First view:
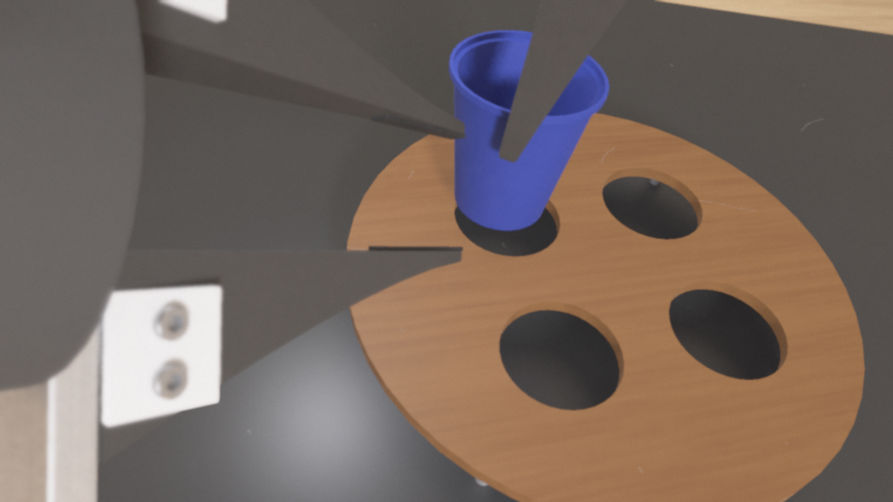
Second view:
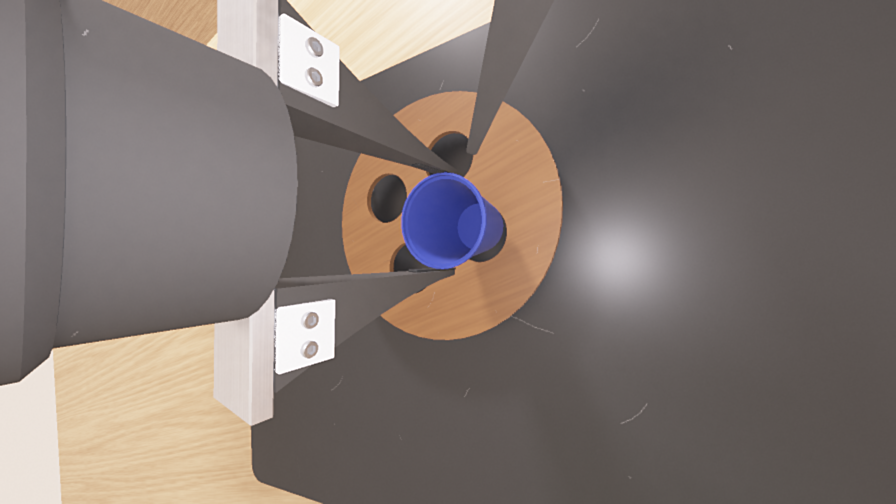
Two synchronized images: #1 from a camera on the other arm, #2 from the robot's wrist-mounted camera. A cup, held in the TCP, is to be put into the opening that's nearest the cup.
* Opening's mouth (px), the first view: (507, 215)
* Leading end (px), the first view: (499, 198)
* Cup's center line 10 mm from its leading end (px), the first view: (504, 175)
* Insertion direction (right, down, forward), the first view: [-0.10, 0.65, 0.75]
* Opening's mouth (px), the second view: (478, 233)
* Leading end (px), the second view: (479, 227)
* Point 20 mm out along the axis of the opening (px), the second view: (465, 230)
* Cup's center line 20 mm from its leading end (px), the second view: (465, 224)
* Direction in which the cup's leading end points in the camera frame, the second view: [0.46, -0.01, 0.89]
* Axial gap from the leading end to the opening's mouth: 0.0098 m
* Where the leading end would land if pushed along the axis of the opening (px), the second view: (485, 228)
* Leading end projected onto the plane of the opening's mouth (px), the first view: (494, 218)

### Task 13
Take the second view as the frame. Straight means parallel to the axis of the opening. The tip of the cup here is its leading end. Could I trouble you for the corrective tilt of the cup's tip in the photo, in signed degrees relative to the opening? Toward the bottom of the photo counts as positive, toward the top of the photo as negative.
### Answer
+3°

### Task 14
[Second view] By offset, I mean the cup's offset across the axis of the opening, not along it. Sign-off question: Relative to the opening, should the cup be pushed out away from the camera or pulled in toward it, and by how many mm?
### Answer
Out away from the camera, 3.4 mm

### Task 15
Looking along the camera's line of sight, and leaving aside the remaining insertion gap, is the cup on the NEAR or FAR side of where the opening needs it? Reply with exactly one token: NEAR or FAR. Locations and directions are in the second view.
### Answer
NEAR

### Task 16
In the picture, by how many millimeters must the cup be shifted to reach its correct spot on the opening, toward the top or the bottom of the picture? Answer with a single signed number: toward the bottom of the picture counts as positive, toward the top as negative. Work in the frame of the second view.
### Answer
+3.8 mm

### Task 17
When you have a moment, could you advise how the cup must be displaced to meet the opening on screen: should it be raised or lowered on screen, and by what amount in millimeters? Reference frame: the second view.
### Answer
Lowered, 3.8 mm
